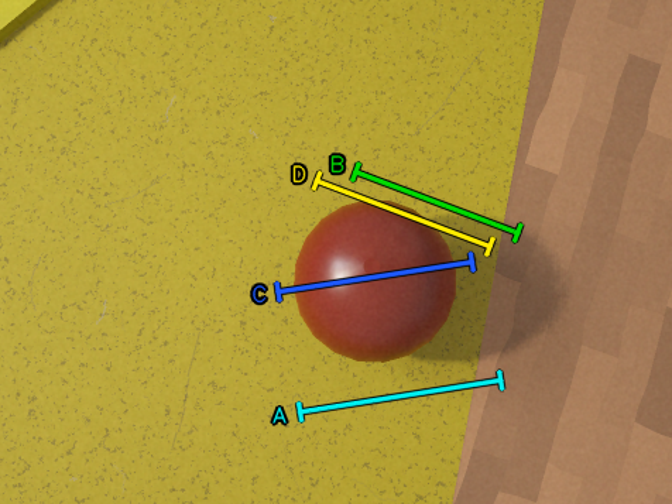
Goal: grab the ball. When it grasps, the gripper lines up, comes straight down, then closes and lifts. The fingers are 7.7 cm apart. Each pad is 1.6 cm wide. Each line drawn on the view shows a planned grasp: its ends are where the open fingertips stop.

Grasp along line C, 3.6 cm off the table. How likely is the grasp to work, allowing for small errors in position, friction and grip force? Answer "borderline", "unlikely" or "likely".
likely
